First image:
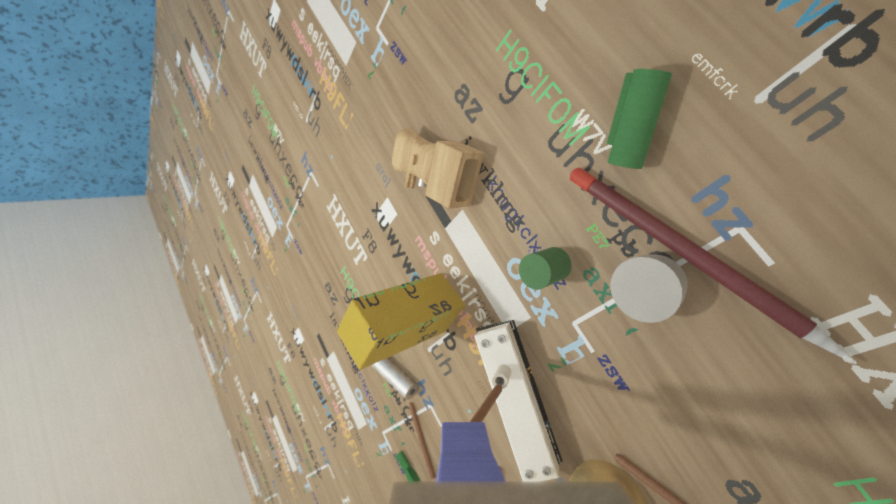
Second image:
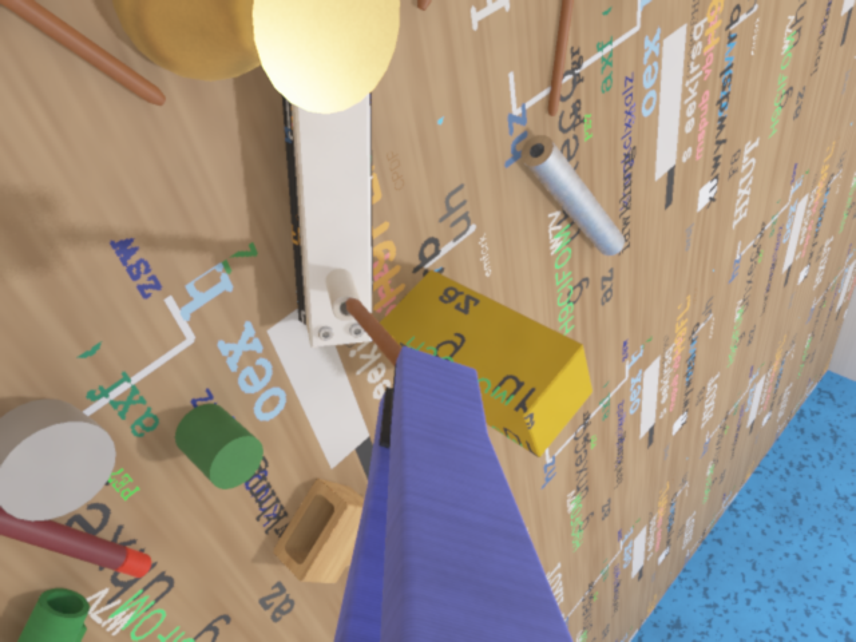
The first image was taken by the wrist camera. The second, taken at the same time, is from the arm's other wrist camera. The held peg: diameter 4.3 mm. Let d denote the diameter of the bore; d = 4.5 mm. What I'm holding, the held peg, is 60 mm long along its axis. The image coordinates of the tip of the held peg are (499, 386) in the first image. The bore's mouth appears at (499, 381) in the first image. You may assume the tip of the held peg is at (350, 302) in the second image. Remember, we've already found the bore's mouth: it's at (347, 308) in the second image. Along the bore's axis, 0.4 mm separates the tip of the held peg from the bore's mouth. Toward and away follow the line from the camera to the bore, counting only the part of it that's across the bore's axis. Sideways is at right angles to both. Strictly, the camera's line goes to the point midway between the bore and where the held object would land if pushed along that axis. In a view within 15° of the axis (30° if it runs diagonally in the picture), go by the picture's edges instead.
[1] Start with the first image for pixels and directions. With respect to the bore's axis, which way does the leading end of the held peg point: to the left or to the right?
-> right

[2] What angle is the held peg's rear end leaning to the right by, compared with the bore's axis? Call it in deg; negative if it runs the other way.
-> -6.2

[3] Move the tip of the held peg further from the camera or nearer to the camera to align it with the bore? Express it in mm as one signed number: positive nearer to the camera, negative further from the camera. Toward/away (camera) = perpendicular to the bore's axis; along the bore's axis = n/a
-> +2.3

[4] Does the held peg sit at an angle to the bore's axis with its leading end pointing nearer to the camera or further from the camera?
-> nearer
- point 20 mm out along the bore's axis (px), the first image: (494, 395)
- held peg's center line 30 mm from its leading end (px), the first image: (479, 417)
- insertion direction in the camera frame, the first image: [0.26, 0.00, 0.97]
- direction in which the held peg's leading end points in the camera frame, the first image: [0.42, -0.13, 0.90]
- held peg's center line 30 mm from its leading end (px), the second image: (393, 352)
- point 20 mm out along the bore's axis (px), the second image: (358, 348)
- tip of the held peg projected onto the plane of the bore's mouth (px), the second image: (350, 301)
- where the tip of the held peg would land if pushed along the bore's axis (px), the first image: (499, 386)
